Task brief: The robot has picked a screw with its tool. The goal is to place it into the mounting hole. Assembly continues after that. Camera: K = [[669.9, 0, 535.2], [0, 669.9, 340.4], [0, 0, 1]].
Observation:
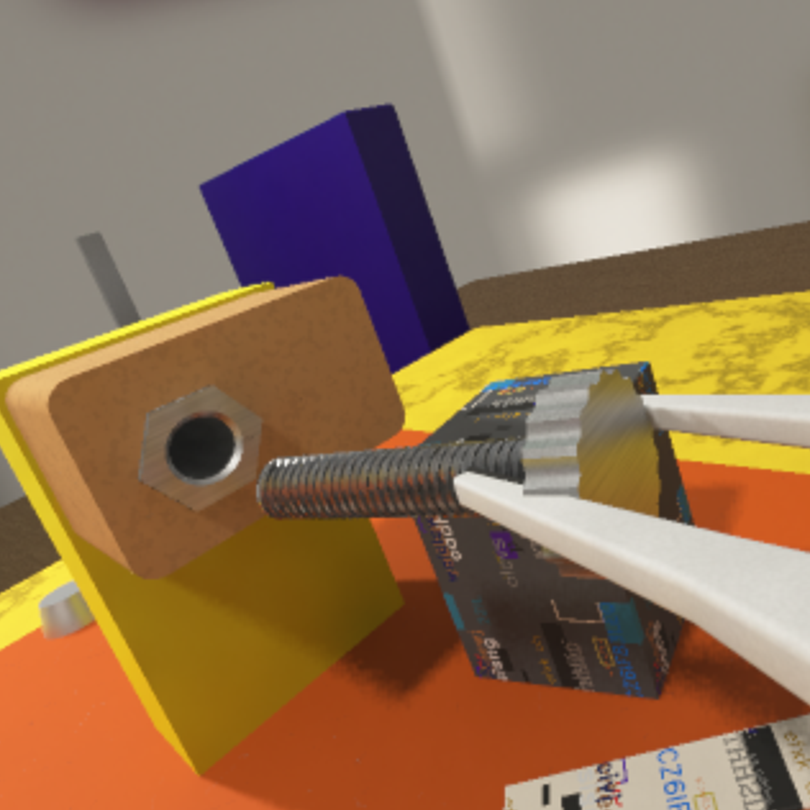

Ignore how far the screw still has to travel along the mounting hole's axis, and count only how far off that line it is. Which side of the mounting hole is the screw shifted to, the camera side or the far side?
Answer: The far side, 10.6 mm.
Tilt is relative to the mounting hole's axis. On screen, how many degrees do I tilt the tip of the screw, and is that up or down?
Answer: 11°, up
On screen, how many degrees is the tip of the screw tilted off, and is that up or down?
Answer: 11°, down
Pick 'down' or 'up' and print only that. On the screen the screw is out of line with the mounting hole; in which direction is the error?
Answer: down
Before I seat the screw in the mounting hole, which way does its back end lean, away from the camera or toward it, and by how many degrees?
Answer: Away from the camera, by 12 degrees.
